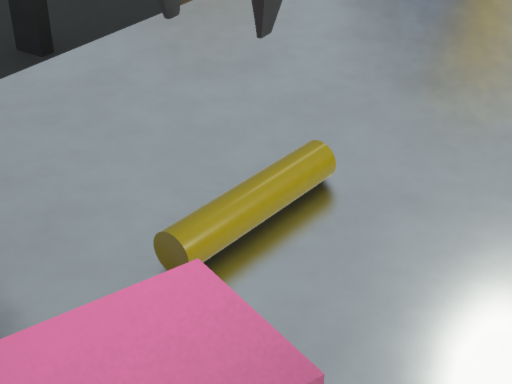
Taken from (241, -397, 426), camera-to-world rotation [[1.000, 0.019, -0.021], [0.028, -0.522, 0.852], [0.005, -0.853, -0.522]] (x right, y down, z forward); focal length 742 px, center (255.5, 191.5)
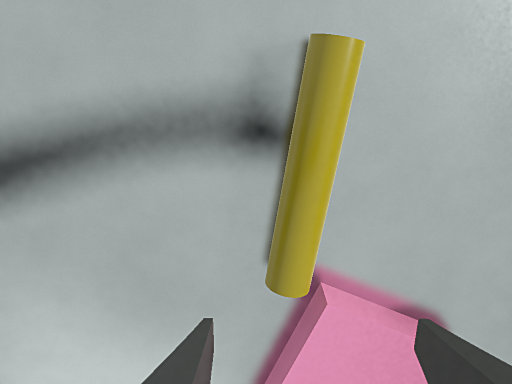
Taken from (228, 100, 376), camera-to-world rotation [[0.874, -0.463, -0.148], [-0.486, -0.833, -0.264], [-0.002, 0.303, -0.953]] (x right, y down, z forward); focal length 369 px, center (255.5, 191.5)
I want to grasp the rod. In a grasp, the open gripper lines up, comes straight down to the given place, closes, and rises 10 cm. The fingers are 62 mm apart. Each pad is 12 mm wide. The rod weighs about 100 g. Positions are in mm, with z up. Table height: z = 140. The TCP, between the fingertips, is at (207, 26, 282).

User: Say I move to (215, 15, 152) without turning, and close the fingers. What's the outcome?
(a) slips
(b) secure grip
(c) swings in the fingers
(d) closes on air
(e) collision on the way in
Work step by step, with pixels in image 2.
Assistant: Open fingertips: (255, 204) and (351, 205)
Their height above the table: 12 mm
Way in: clear.
The fingers overlap it by 19 mm from their tips.
Width at the pads: 32 mm
Once gripped, the pads press on it about 10° from head-on.
Weight: about 100 g
Center of mass: (309, 174), 21 mm horizontally from the middle of where it's gripped
The pads can hold that.
Answer: b

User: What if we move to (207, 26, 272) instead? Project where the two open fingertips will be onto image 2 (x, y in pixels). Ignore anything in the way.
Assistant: (216, 314) and (404, 314)

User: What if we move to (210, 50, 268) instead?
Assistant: (187, 246) and (380, 247)

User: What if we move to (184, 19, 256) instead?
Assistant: (180, 324) and (340, 324)

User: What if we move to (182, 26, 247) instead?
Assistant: (171, 300) and (324, 300)
